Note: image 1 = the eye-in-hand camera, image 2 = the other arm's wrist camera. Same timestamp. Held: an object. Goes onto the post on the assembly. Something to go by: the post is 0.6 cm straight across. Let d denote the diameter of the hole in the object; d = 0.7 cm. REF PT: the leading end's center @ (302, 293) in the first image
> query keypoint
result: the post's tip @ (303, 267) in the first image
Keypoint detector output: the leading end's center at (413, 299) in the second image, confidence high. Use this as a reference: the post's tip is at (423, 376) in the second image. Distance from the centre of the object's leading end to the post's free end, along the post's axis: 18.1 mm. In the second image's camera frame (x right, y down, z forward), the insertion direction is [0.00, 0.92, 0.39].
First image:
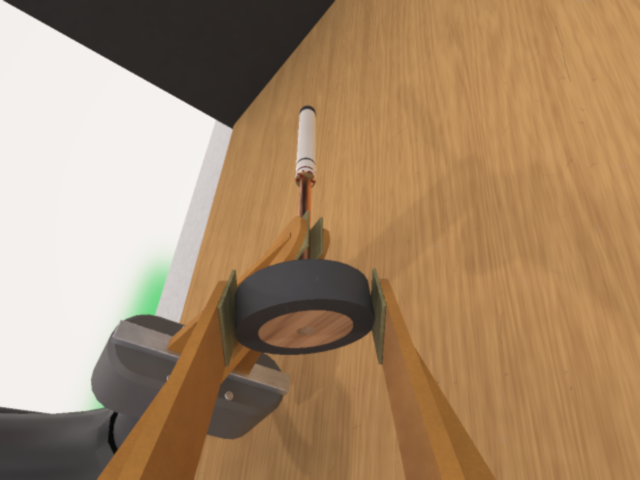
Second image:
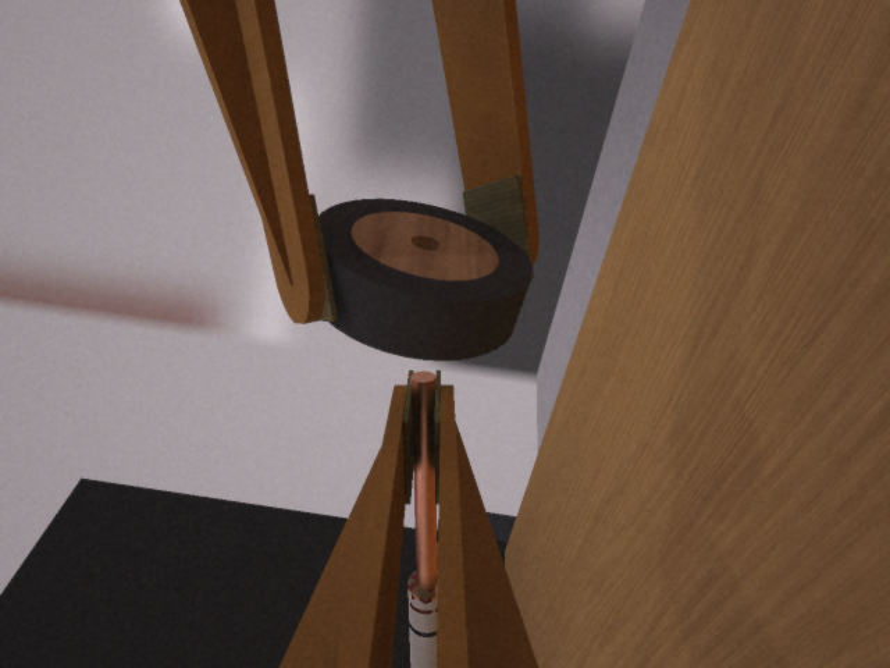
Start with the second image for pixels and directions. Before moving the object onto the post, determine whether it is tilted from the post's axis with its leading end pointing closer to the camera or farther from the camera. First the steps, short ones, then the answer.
If it were straight, the object would be seen about 71° from end-on
It's seen about 61° from end-on
Its tail end leans 71 - 61 = 10° closer to the camera, so its leading end points farther from the camera
Answer: farther
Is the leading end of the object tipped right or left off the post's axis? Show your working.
Leading end at (413, 299)
10 mm back along its center line: (422, 262)
If it were straight, that would be at (412, 258)
The difference has a component of 9.4 px right
At about 4.41 px/mm, that's 9.4 / 4.41 = 2.1 mm
Its tail end leans asin(2.1 / 10) = 12° that way, so its leading end points left
Answer: left
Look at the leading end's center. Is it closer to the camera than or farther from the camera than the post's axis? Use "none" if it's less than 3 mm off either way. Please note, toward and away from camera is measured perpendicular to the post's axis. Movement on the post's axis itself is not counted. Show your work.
The second image: leading end at (413, 299), post at (423, 376)
The first image: leading end at (302, 293), post at (303, 267)
Let g be the gap along the axis, d the offset away from the second image's camera, and s the offset to the right in the second image
s ≈ -2.0 mm
In the second image it looks 18.0 mm out along the axis: 0.89 g + 0.46 d = 18.0
In the first image it looks 9.3 mm out along the axis: 0.7 g - 0.64 d + 0.32 s = 9.3
Solving: g = 18.0 mm, d = 4.2 mm
Answer: farther
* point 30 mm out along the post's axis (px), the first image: (301, 327)
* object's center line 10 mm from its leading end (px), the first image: (305, 318)
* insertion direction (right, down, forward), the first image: [-0.01, -0.65, 0.76]
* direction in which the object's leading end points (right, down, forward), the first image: [-0.11, -0.82, 0.56]
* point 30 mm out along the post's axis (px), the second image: (421, 255)
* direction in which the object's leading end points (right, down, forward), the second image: [-0.22, 0.82, 0.53]
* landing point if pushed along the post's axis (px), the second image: (415, 368)
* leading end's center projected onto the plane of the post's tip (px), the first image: (303, 259)
